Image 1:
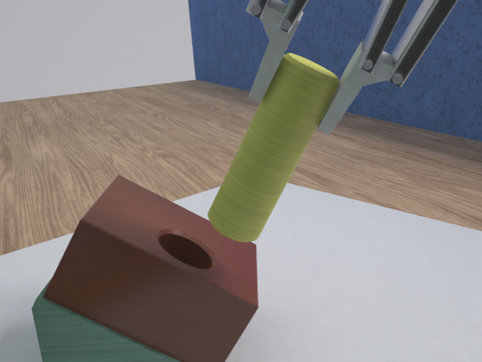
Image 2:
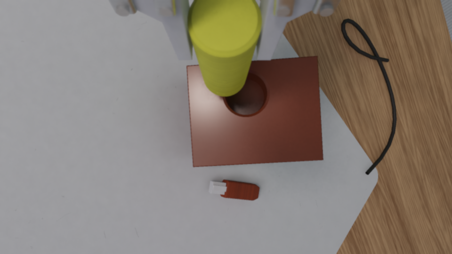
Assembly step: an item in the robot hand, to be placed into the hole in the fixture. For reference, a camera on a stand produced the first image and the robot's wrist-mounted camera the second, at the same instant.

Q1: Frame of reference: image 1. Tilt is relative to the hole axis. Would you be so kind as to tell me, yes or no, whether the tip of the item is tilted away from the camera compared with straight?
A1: Yes
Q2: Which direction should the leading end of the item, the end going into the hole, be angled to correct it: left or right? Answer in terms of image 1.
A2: left
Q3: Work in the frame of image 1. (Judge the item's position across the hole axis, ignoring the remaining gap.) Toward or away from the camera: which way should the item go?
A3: Away from the camera
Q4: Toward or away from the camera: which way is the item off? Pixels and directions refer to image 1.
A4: Toward the camera
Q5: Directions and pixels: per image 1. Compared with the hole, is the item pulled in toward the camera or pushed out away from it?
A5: Pulled in
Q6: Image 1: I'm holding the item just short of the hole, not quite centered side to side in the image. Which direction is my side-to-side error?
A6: Rightward.
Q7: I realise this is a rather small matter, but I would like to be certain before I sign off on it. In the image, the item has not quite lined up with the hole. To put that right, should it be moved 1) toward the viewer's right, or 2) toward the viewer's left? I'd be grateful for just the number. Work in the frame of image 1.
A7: 2
